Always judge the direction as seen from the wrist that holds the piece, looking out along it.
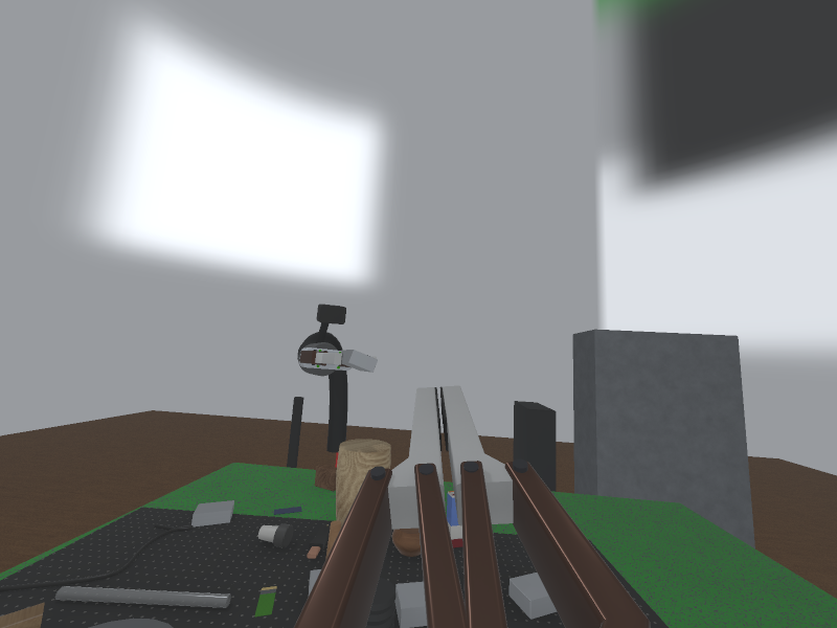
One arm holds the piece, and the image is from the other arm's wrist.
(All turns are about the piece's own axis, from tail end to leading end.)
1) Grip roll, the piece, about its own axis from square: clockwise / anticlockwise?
Anticlockwise
